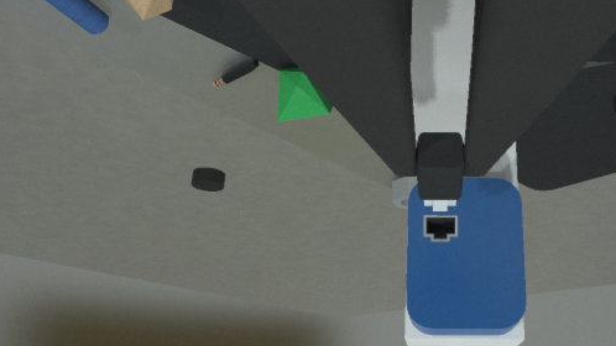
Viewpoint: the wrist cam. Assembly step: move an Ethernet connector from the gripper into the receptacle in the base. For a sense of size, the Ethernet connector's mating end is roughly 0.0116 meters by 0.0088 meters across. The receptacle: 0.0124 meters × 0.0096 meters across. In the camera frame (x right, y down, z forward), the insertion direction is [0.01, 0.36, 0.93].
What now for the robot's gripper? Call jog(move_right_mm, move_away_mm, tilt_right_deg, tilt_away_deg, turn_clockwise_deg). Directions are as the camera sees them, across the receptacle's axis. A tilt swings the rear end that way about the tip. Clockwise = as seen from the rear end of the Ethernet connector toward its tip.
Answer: jog(0.2, 0.0, 0, 0, 0)
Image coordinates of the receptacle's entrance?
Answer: (440, 225)
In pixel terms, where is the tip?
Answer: (440, 197)
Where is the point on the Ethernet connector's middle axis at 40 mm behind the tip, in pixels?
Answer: (440, 153)
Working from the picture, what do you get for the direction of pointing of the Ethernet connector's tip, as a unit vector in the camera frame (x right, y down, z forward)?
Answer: [0.01, 0.36, 0.93]
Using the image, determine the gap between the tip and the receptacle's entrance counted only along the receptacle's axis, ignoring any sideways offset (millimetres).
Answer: 34.9 mm
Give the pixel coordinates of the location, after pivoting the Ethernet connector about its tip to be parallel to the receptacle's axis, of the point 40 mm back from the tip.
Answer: (440, 153)
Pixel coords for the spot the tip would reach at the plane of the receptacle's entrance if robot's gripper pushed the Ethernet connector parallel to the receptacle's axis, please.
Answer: (440, 225)
